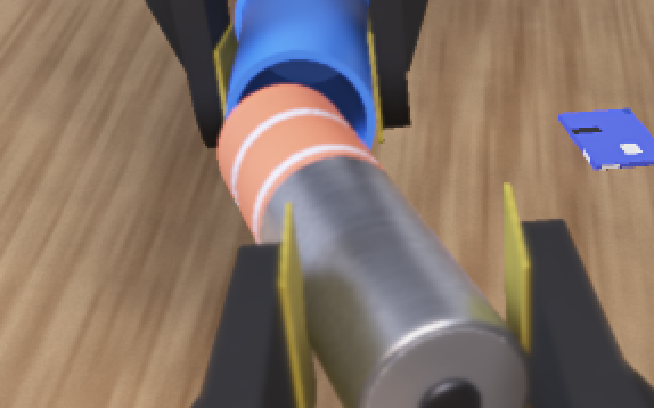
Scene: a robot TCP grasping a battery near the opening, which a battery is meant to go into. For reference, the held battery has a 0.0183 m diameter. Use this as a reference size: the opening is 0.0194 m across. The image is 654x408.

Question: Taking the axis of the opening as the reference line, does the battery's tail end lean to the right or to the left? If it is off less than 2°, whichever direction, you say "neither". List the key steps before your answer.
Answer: Tip at (282, 148)
50 mm back along its center line: (397, 327)
If it were straight, that would be at (263, 358)
The difference has a component of 131.3 px to the right
At about 9.4 px/mm, that's 131.3 / 9.4 = 14.0 mm
Its tail end leans asin(14.0 / 50) = 16° that way, so its tip points to the left
Answer: Right

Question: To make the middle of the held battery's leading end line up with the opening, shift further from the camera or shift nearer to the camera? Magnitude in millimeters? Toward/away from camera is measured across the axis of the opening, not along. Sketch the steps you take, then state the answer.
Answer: Tip at (282, 148), opening at (300, 123)
Gap along the axis ≈ 10.3 mm
Pushed straight in, it lands at (284, 116)
Its miss has a component of 5.6 px nearer to the camera
Scale that way ≈ 6.45 px/mm
Offset = 5.6 / 6.45 = 0.9 mm
Answer: Further, 0.9 mm

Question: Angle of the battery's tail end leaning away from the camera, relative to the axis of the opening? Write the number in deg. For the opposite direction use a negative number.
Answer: -5

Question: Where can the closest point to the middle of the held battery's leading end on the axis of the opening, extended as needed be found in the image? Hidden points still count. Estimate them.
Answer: (298, 155)
